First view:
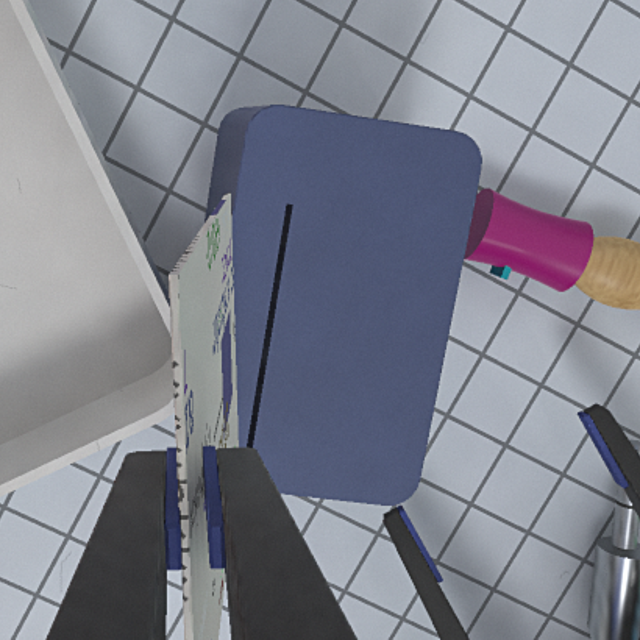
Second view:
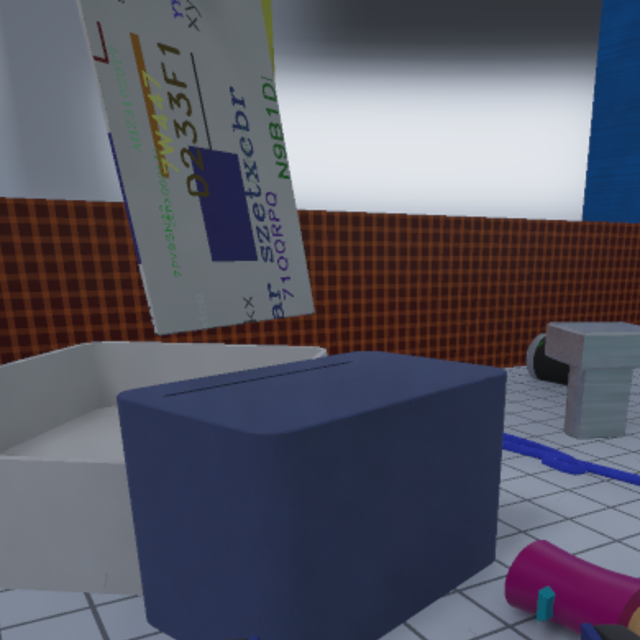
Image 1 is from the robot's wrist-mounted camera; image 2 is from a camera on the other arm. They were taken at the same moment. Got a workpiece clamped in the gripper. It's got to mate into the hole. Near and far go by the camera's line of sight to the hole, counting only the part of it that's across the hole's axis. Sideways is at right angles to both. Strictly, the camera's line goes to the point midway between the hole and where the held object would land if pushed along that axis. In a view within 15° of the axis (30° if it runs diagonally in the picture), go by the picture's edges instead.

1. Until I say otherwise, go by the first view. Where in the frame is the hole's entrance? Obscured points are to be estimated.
(268, 335)
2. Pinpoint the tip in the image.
(232, 333)
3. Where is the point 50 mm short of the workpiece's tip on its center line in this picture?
(212, 422)
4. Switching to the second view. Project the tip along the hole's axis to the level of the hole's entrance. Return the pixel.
(250, 370)
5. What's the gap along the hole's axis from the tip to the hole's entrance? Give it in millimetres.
11.0 mm
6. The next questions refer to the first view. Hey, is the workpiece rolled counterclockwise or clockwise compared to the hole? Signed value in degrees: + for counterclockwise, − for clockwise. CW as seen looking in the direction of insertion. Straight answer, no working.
11
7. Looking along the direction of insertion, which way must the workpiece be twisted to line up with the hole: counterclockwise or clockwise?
clockwise
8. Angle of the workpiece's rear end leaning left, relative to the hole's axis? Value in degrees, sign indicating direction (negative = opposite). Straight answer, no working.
9
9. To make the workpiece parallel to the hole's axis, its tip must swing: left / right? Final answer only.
Left
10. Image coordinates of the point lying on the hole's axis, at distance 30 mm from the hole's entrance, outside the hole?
(296, 377)
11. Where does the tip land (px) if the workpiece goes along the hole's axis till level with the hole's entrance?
(226, 321)
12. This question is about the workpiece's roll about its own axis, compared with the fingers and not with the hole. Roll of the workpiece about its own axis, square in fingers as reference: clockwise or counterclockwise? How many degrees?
0 deg
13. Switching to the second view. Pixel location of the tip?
(246, 323)
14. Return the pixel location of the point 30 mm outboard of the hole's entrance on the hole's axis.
(261, 234)
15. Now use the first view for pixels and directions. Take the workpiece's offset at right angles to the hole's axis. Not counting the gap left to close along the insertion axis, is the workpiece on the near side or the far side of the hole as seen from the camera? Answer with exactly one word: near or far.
near
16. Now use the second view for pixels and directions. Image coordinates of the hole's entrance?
(269, 376)
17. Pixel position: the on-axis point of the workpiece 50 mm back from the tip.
(197, 80)
